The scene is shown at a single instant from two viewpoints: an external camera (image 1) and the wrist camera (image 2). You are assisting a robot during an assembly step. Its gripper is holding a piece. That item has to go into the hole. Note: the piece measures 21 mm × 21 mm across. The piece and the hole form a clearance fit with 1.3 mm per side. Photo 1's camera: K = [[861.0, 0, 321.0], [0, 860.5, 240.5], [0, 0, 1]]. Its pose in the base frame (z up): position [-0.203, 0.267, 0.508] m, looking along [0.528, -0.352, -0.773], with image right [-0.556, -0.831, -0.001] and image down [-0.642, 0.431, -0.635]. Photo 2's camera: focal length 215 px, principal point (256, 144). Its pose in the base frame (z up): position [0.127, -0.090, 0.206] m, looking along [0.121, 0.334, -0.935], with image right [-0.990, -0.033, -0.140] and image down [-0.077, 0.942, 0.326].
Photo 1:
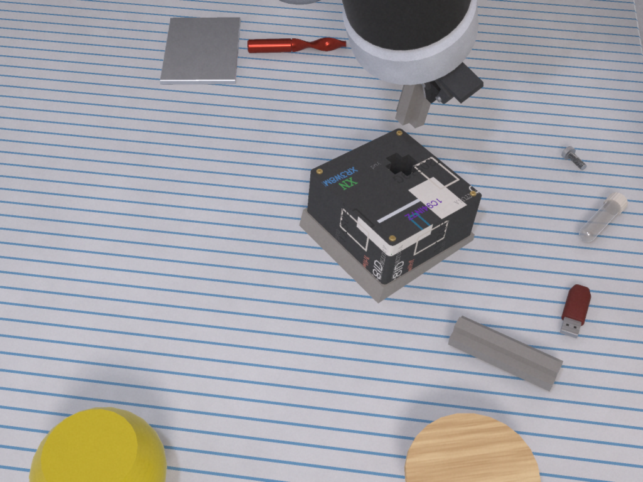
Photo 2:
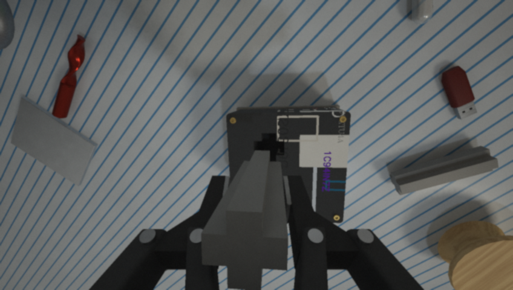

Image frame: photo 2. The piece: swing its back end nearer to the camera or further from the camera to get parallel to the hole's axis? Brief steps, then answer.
Tip at (262, 168)
50 mm back along its center line: (253, 207)
If it were straight, that would be at (245, 216)
The difference has a component of 10.3 px nearer to the camera
At about 2.51 px/mm, that's 10.3 / 2.51 = 4.1 mm
Its back end leans asin(4.1 / 50) = 5° that way, so its tip points further from the camera
Answer: Further
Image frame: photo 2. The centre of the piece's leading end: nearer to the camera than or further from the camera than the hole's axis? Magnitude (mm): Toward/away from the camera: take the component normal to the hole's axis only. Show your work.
Photo 2: tip at (262, 168), hole at (268, 148)
Photo 1: tip at (409, 117), hole at (401, 164)
Let g be the gap along the axis, d the offset away from photo 2's camera, and s the offset to the right in photo 2
s ≈ 0.2 mm
In photo 2 it looks 12.3 mm out along the axis: 0.26 g + 0.96 d = 12.3
In photo 1 it looks 33.0 mm out along the axis: 0.75 g - 0.33 d - 0.57 s = 33.0
Solving: g = 44.5 mm, d = 0.8 mm
Answer: Further, 0.8 mm
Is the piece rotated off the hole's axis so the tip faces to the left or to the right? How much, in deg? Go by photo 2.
Left, 2 degrees
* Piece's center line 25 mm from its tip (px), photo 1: (418, 89)
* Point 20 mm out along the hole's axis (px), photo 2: (266, 155)
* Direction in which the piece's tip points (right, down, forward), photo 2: [0.09, -0.17, 0.98]
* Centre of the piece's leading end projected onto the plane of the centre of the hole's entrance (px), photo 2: (268, 149)
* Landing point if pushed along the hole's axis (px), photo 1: (400, 164)
